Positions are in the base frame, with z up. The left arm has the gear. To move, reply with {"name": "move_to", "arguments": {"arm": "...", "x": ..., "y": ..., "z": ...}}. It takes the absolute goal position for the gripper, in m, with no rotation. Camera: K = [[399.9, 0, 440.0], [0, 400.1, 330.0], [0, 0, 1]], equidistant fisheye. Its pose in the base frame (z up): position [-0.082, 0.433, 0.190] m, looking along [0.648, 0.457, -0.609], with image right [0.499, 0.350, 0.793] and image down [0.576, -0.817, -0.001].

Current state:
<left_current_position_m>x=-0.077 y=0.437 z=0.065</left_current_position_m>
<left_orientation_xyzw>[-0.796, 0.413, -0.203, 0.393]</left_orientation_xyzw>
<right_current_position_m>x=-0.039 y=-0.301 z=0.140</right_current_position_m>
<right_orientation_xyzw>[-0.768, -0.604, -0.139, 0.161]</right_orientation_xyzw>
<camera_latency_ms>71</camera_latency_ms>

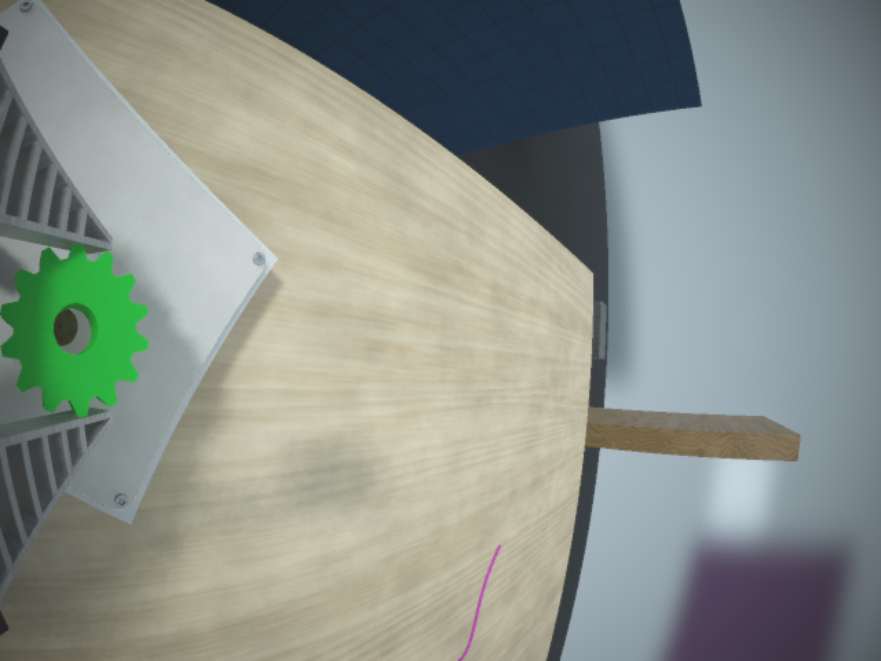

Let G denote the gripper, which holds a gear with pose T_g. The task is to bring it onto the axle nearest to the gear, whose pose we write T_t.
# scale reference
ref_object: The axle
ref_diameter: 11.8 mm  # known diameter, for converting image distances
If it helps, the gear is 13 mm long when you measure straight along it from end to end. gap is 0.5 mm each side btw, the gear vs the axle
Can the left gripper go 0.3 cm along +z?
{"name": "move_to", "arguments": {"arm": "left", "x": -0.077, "y": 0.437, "z": 0.068}}
